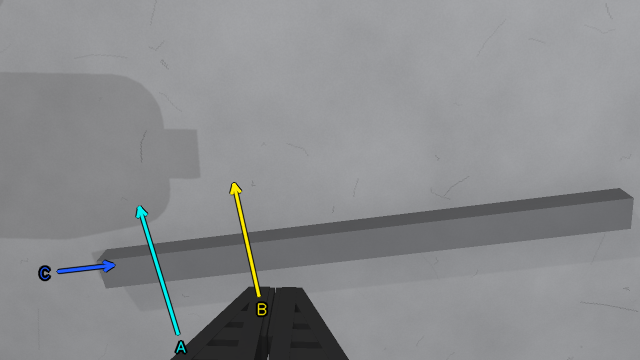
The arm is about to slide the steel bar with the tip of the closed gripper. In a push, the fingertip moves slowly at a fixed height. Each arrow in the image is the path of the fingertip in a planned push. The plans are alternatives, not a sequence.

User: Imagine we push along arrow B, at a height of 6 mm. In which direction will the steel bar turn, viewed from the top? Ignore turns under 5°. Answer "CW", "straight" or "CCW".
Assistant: CW

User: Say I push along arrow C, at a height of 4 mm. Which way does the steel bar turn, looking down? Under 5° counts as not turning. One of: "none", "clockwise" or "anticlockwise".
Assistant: none
